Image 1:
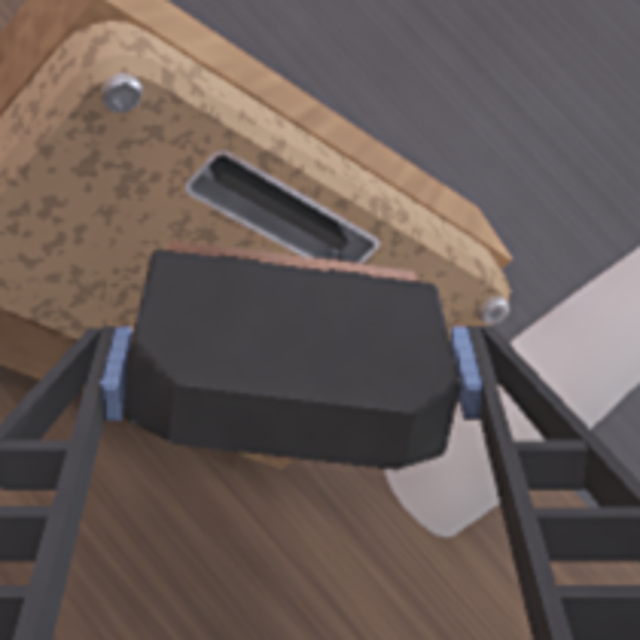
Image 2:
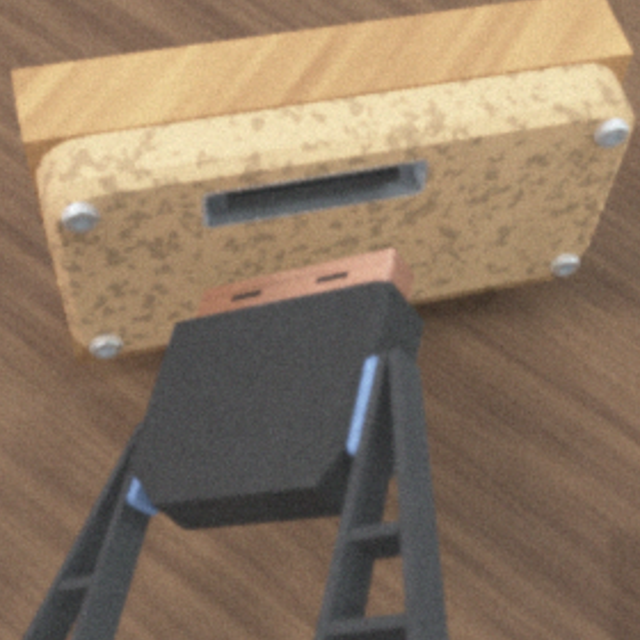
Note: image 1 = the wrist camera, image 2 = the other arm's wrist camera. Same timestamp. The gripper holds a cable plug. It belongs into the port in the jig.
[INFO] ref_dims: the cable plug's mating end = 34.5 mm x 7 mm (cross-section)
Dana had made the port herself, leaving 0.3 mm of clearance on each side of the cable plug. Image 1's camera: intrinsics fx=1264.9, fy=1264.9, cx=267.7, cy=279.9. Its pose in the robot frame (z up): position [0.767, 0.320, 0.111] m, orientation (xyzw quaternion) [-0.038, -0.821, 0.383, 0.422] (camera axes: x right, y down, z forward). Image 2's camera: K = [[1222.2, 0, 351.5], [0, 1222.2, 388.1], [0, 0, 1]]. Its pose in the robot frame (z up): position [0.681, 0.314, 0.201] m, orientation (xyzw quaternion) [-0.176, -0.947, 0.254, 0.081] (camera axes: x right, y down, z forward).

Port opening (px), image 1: (287, 217)
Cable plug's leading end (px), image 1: (290, 277)
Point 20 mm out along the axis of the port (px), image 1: (331, 307)
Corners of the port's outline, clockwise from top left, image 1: (220, 151), (378, 243), (345, 275), (186, 188)
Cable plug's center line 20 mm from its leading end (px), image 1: (290, 347)
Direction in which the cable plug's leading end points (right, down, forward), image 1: [0.01, -0.44, 0.90]
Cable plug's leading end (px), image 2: (305, 282)
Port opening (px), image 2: (316, 193)
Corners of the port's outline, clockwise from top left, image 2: (204, 195), (426, 160), (420, 192), (206, 226)
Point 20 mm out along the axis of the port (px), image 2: (348, 296)
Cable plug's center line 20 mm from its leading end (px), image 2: (276, 393)
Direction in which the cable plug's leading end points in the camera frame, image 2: [0.19, -0.83, 0.52]
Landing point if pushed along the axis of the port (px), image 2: (282, 203)
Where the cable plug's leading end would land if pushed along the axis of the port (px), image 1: (257, 207)
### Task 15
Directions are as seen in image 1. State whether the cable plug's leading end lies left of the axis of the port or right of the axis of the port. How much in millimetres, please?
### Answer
3.3 mm left
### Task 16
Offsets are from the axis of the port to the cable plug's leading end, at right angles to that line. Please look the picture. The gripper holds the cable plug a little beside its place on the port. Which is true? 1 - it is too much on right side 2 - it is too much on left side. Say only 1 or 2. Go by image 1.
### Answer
2
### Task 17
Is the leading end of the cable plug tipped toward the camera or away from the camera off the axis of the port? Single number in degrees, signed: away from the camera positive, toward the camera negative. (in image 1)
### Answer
23
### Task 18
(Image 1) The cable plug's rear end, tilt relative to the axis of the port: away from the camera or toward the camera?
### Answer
Toward
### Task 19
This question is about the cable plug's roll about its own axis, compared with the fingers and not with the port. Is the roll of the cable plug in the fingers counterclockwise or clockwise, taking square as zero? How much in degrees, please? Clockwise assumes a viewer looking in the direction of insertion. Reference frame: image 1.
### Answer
8° clockwise
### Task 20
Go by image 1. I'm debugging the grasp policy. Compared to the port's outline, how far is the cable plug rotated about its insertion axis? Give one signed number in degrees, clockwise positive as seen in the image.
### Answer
-34°
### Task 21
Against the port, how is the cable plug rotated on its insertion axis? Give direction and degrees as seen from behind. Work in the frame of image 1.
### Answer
Anticlockwise 34°
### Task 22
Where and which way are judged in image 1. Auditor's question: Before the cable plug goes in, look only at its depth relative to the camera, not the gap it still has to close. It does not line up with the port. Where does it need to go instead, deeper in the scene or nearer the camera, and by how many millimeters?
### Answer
Deeper in the scene, 4.4 mm
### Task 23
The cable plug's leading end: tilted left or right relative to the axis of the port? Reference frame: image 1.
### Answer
Right
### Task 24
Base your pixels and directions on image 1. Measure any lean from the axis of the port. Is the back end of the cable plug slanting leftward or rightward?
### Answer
It slants leftward.
